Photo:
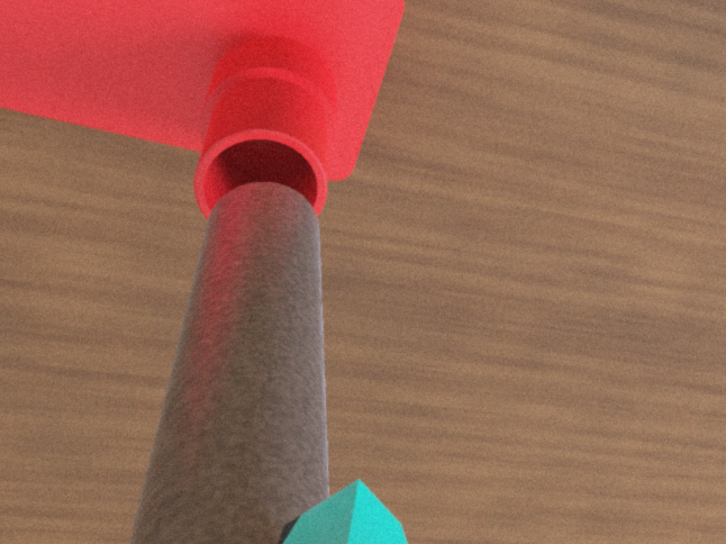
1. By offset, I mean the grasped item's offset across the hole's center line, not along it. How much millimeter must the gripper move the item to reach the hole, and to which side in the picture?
1.2 mm to the left
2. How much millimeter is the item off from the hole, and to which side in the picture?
1.2 mm to the right
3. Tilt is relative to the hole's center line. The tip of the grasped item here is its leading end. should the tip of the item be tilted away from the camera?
no
